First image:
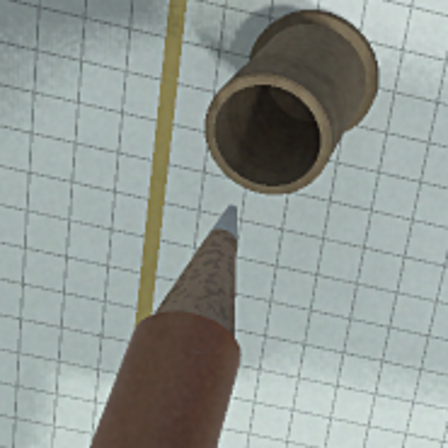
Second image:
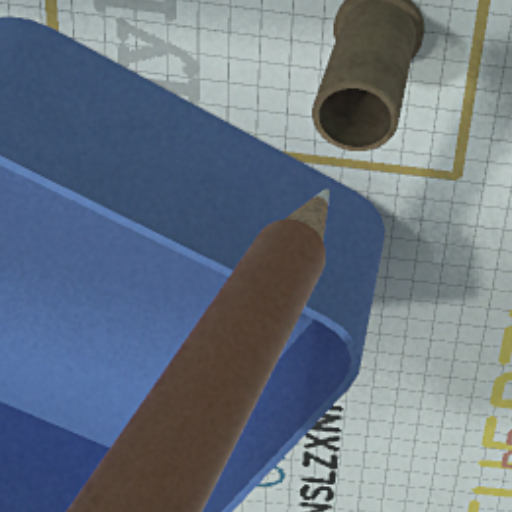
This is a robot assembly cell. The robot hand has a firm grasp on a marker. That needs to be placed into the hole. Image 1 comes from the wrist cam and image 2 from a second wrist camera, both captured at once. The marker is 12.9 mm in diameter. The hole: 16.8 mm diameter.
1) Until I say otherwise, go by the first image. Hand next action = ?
Tilt the marker's rear end 19° toward the top of the picture, pivoting on its leading end. Move the marker 1.9 mm toward the top of the picture. Then slide it straight in.
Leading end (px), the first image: (232, 208)
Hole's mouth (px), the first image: (267, 136)
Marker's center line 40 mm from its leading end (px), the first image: (156, 442)
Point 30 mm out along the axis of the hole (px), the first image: (215, 205)
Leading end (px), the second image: (326, 192)
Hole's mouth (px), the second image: (355, 118)
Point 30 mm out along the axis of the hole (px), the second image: (329, 213)
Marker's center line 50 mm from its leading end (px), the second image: (242, 334)
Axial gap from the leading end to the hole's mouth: 26.0 mm
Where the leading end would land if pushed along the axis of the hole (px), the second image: (349, 111)
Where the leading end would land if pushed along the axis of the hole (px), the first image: (275, 148)
